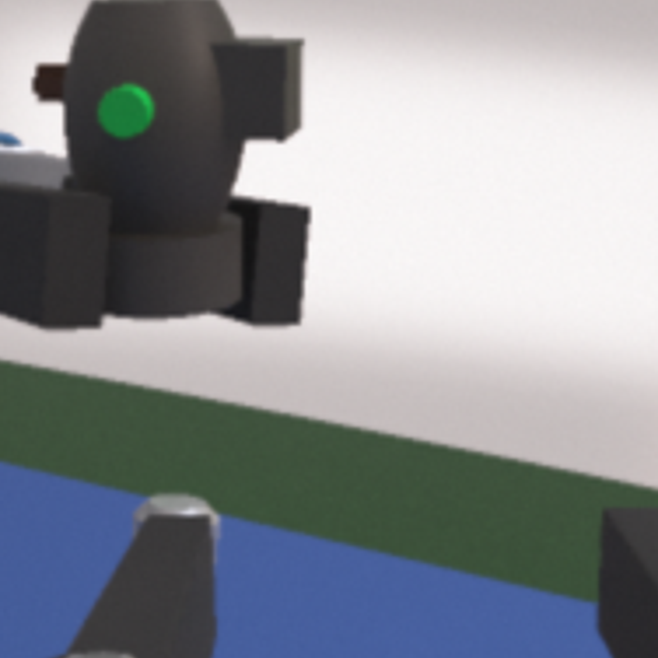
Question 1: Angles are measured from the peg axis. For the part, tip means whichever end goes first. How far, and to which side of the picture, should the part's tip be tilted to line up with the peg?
5° to the left
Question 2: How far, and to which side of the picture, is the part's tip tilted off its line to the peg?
5° to the right
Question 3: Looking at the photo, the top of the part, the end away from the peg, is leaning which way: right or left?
left
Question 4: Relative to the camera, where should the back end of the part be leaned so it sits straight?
Away from the camera
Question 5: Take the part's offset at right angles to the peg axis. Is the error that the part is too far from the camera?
Yes
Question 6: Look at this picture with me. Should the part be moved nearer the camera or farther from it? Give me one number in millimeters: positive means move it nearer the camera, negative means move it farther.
+8.3 mm
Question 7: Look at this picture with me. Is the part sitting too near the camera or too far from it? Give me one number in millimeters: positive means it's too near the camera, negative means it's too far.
-8.3 mm
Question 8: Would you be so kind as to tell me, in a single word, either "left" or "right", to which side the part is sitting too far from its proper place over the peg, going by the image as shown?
left
